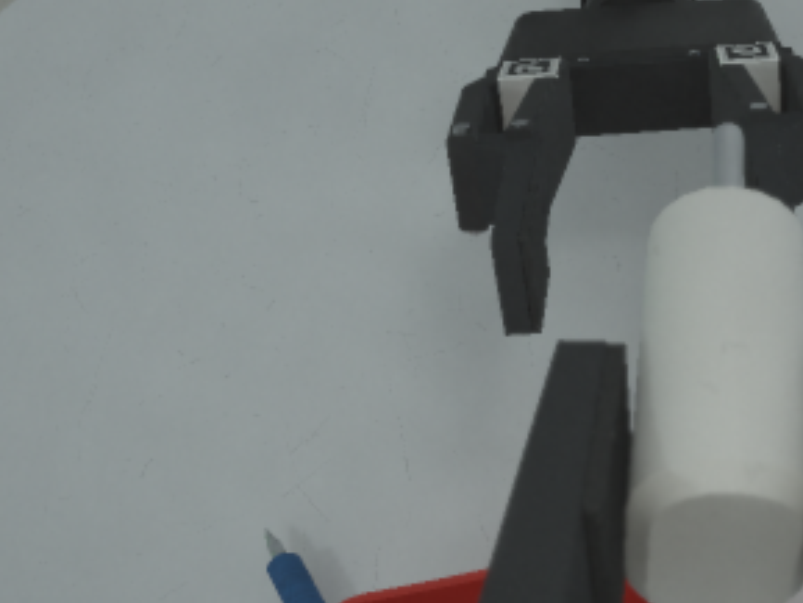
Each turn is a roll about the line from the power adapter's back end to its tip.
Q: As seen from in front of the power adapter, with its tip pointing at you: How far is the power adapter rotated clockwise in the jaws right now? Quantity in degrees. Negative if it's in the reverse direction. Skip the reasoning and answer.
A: -5

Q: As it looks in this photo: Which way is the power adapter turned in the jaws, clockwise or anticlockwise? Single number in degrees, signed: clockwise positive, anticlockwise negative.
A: 5

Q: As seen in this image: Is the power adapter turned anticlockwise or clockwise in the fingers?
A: Clockwise

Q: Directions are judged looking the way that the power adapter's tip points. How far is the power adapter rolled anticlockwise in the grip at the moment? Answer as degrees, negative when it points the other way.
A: -5
